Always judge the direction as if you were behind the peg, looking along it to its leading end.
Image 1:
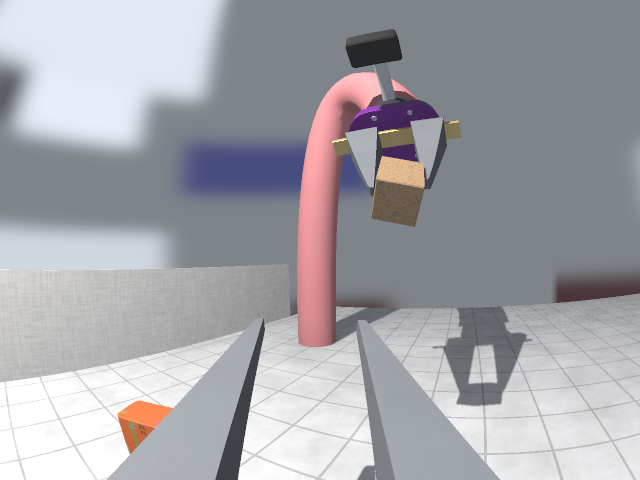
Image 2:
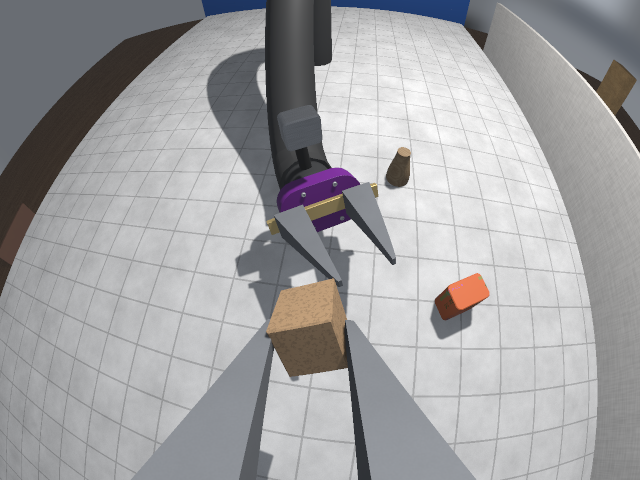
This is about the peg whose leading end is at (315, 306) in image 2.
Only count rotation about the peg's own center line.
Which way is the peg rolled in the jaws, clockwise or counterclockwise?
counterclockwise

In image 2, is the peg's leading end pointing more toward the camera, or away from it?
away
